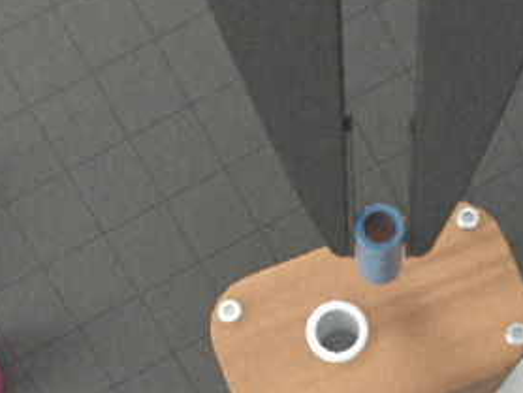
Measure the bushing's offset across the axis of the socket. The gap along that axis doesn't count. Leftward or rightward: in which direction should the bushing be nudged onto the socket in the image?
Leftward

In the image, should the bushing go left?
Yes

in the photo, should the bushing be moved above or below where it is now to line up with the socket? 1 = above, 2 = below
2

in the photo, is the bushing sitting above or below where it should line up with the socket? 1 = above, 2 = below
1

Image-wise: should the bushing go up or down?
Down
